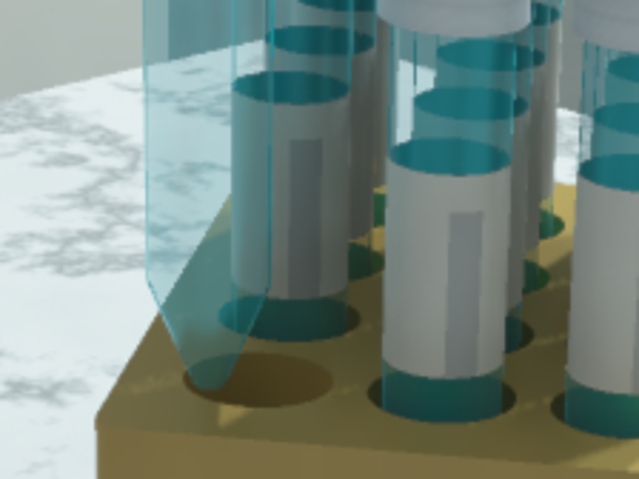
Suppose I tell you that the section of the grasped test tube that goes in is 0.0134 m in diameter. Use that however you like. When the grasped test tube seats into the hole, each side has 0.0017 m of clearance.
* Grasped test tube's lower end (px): [209, 384]
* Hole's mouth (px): [258, 379]
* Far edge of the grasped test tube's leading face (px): [209, 378]
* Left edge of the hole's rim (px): [182, 378]
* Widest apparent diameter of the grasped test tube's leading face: 31 px
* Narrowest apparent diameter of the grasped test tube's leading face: 11 px
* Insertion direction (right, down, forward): [-0.09, 0.89, 0.44]
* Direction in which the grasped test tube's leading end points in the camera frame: [-0.09, 0.89, 0.44]
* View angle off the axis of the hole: 68°
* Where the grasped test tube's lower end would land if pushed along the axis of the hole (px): [209, 394]
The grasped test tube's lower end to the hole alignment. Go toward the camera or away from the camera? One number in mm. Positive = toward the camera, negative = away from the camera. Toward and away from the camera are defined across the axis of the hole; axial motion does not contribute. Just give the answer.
-5
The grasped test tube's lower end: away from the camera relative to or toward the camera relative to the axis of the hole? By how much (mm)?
Toward, 5 mm
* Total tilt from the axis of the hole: 0°
